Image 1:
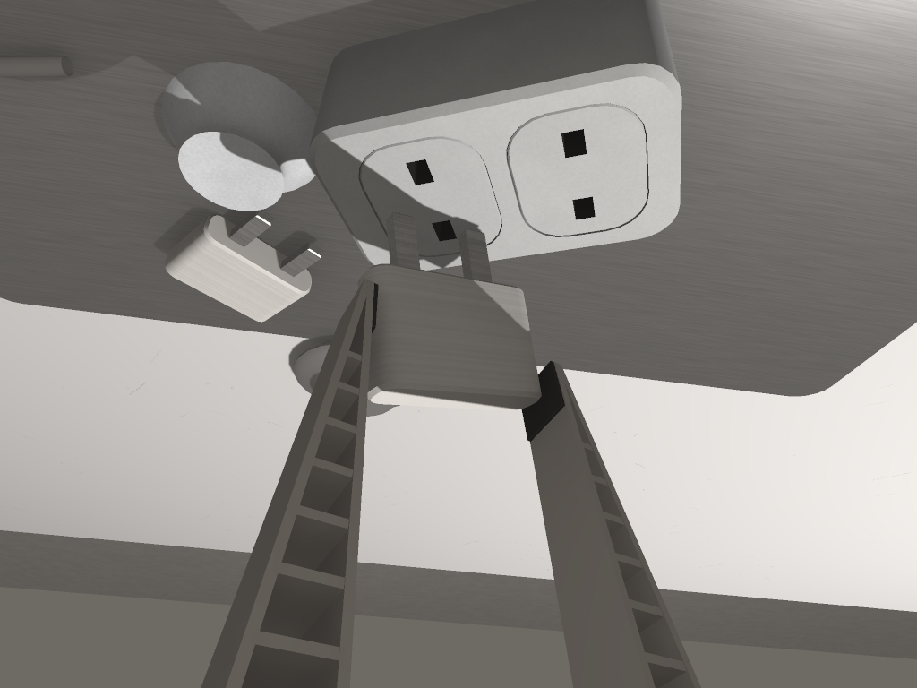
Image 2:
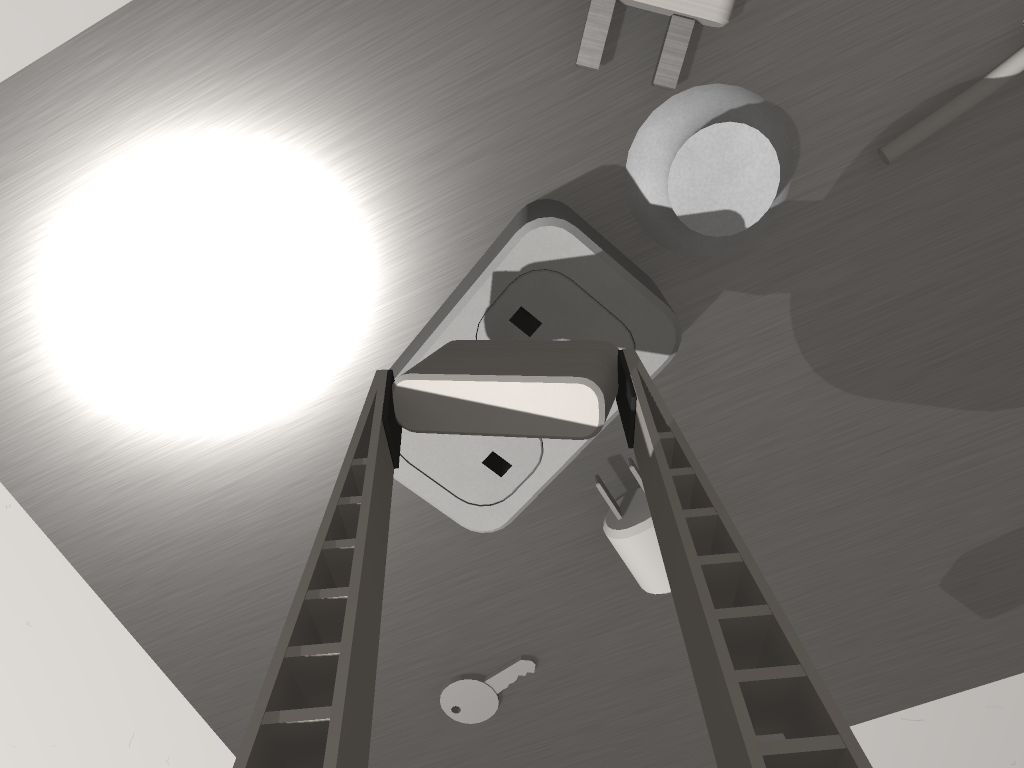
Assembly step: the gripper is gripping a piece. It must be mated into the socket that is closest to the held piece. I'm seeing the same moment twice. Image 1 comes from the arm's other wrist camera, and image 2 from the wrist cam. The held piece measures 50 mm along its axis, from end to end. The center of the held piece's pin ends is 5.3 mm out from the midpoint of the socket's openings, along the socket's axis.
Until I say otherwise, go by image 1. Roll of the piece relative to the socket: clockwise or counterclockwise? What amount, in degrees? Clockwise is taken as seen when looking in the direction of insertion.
44° counterclockwise

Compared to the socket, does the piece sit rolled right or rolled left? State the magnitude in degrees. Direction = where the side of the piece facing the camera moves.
44° left

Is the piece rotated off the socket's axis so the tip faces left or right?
Left

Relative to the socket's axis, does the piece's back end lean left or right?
Right

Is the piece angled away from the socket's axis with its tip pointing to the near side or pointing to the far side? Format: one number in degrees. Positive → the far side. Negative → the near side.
-11

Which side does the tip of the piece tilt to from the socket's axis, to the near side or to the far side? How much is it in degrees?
11° to the near side

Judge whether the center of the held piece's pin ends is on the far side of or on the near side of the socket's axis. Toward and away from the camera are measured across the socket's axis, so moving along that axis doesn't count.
Far side

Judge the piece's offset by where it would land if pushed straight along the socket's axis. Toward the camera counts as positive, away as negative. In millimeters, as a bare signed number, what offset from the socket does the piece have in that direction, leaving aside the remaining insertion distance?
-2.8

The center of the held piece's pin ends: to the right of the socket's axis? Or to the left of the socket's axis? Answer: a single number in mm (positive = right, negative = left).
1.6

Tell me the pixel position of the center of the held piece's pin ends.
[436, 225]

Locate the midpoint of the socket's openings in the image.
[433, 203]

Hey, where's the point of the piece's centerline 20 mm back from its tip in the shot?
[445, 291]

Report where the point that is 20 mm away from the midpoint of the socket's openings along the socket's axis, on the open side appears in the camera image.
[427, 259]

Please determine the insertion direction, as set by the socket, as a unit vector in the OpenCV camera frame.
[0.04, -0.83, 0.55]

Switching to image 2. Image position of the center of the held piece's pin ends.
[546, 346]

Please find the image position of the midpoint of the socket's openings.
[555, 346]

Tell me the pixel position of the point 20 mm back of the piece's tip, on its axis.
[527, 367]

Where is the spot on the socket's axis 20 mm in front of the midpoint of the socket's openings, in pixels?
[558, 372]

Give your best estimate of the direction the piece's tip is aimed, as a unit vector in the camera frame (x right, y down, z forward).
[0.27, -0.30, 0.91]

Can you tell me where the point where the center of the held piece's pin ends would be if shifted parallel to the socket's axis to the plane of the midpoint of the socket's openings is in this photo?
[546, 340]

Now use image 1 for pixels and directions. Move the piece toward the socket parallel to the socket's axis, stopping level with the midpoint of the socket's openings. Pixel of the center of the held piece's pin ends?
[438, 211]

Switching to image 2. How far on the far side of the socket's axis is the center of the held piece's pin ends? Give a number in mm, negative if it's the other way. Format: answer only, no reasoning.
-1.9

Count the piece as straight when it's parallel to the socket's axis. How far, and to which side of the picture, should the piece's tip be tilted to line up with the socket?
14° to the left

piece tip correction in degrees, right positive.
-14
